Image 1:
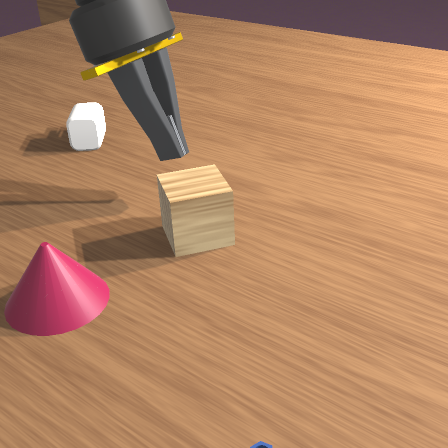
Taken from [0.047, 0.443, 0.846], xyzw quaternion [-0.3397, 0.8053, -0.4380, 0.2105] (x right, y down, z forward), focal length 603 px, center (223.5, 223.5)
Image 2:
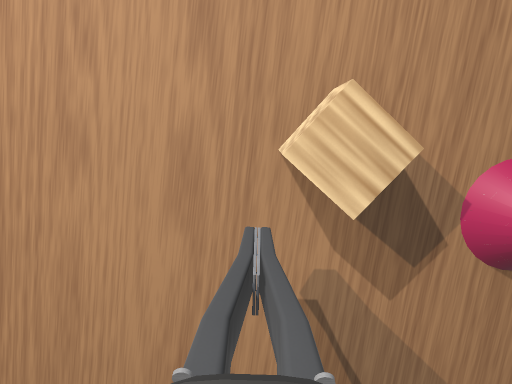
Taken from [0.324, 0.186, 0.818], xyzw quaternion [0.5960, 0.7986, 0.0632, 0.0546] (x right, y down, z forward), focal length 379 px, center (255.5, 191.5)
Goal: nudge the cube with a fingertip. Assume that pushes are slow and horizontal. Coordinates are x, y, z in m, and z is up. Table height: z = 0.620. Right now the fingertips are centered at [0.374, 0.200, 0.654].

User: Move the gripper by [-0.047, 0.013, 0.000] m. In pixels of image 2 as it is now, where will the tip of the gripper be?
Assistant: [318, 154]

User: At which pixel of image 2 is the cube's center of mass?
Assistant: [342, 148]

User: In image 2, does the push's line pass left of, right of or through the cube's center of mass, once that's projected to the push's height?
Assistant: Left of it

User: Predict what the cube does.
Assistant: It slides, and turns clockwise by about 30° (seen from above).

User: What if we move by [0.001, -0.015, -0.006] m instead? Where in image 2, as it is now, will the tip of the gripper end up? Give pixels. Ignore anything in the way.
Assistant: [225, 235]

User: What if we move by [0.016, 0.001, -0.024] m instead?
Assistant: [250, 260]
